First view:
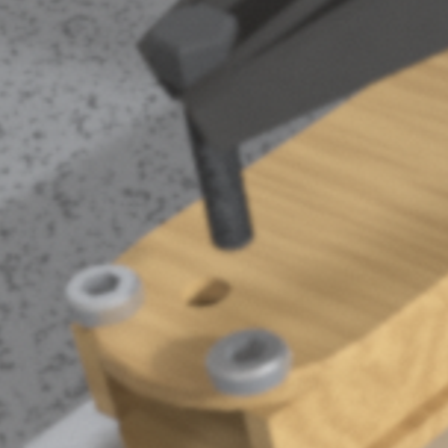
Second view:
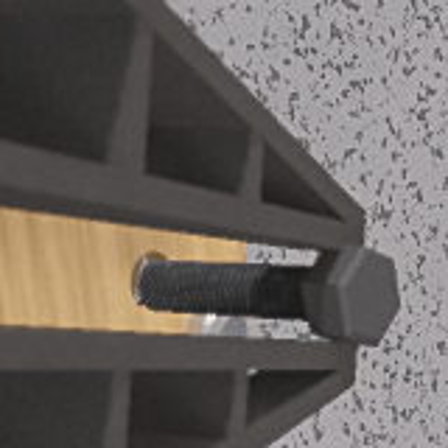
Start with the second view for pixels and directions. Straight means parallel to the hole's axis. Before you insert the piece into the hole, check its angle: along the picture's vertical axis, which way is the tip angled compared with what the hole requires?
Down
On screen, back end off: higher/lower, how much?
Higher, 4°
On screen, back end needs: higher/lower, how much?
Lower, 4°
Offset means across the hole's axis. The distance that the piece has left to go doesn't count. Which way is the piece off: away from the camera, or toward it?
toward
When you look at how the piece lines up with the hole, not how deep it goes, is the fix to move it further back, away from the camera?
Yes
